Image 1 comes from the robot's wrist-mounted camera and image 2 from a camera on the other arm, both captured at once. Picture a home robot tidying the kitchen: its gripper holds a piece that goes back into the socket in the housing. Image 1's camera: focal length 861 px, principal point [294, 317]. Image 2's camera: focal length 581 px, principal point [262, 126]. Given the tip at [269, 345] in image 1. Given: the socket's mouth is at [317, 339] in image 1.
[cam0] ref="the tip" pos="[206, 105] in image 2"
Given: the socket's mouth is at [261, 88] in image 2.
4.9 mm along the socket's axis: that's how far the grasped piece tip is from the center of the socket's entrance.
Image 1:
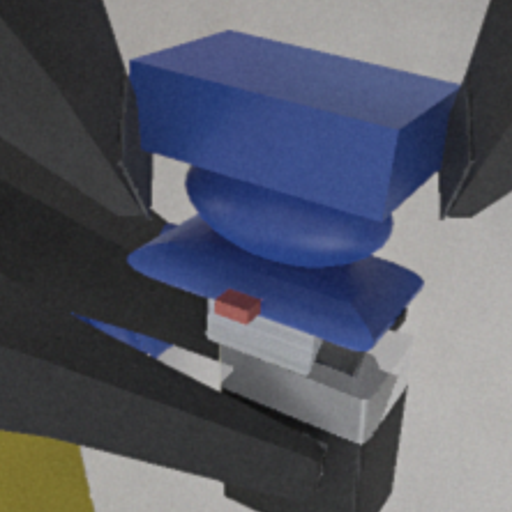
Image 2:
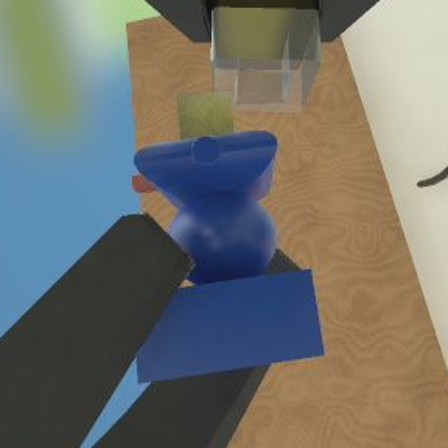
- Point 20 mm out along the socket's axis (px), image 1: [322, 243]
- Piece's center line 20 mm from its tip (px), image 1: [282, 236]
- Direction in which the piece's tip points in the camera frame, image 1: [-0.11, 0.85, 0.51]
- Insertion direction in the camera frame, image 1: [-0.03, 0.80, 0.61]
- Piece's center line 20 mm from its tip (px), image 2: [218, 208]
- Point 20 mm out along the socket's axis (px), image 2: [262, 186]
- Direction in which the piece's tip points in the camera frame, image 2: [-0.14, -0.96, 0.26]
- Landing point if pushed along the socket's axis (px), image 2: [206, 81]
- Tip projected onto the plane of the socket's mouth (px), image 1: [269, 367]
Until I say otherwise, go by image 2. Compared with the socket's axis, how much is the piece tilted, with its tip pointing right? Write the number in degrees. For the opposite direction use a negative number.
-8
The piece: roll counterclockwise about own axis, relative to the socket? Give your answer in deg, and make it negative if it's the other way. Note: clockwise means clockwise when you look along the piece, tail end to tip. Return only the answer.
3
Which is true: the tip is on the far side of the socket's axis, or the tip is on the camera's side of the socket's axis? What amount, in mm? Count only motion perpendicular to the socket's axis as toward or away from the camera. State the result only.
3 mm to the camera's side
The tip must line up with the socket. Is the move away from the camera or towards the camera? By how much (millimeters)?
3 mm away
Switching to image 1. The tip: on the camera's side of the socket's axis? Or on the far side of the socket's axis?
Camera's side
